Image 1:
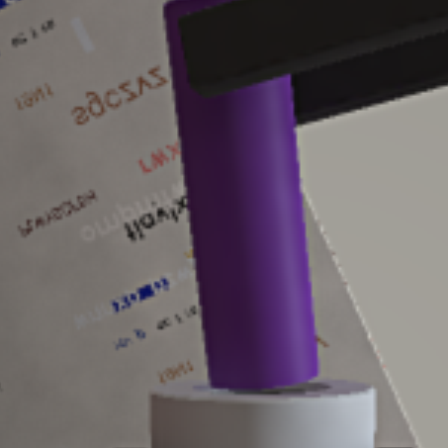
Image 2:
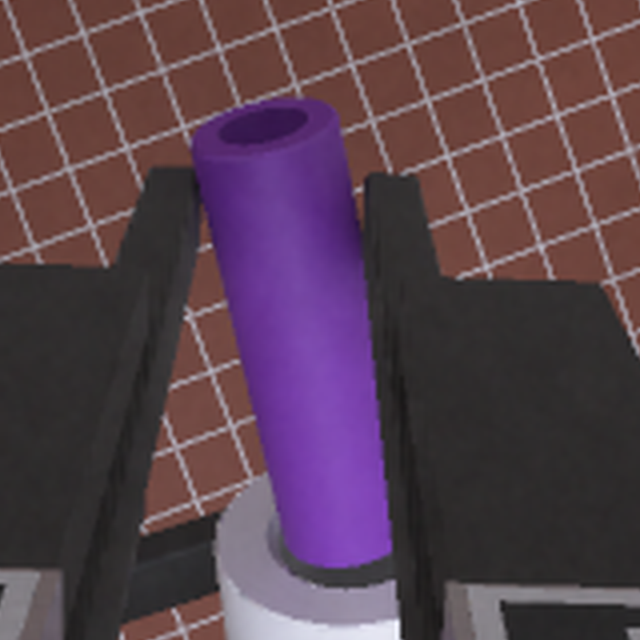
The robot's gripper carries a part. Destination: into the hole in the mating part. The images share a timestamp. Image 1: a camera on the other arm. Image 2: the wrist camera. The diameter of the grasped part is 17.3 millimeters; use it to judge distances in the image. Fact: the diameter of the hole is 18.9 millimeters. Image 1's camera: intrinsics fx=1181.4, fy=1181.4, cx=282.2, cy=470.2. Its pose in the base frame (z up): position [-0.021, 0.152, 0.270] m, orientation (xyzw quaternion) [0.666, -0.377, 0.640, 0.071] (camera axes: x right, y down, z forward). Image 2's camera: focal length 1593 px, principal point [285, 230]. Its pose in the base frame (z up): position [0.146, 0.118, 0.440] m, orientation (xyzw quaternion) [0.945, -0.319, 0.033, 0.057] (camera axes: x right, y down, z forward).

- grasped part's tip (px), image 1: [264, 378]
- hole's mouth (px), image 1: [262, 387]
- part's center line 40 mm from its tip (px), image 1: [234, 111]
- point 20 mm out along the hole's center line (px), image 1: [261, 256]
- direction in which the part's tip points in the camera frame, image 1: [0.11, 0.96, 0.26]
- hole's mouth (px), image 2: [350, 530]
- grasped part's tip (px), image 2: [349, 524]
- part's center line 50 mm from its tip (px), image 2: [272, 171]
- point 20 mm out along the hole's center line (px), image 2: [340, 404]
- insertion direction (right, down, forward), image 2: [0.08, 0.87, 0.49]
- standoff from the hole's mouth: 1.3 mm
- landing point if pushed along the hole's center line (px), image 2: [350, 532]
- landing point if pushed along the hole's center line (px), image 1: [264, 387]
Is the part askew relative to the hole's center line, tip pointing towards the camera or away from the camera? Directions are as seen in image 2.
towards
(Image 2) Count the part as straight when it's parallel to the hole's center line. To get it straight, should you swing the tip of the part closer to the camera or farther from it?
farther
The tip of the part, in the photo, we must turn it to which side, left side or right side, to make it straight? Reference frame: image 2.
left
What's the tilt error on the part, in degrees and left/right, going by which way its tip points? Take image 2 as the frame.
6.6° right
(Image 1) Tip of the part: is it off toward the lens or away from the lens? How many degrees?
Away from the lens, 5.3°
